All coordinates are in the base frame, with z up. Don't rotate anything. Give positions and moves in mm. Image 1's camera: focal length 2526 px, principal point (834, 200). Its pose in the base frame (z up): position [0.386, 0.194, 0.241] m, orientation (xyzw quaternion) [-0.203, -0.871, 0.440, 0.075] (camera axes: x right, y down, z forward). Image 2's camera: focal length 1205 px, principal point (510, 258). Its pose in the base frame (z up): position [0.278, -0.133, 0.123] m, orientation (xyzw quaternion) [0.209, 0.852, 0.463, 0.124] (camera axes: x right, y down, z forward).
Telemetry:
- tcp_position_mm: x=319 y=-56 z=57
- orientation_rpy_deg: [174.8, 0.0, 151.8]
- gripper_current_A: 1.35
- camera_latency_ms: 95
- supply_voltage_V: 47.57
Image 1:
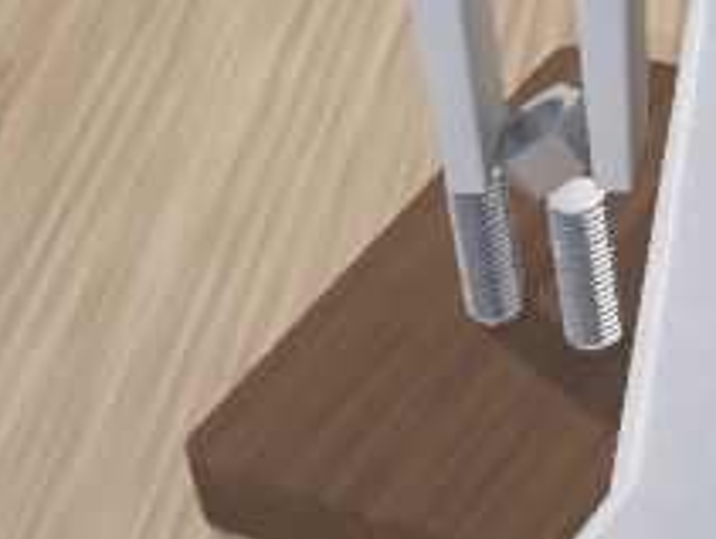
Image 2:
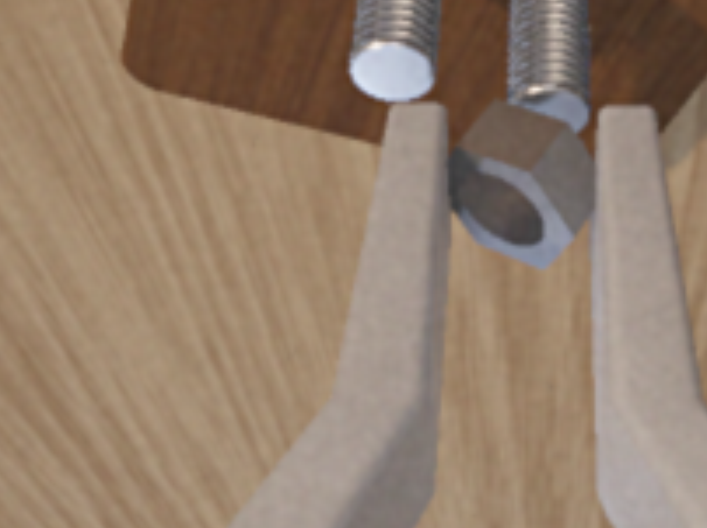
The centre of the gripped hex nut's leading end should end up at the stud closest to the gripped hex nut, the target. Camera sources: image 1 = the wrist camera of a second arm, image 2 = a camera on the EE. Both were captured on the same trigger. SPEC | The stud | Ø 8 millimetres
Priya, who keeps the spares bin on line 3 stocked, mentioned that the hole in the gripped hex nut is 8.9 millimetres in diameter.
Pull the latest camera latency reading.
95 ms
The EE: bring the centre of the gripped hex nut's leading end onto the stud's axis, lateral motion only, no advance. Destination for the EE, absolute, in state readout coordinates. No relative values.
x=318 y=-56 z=57
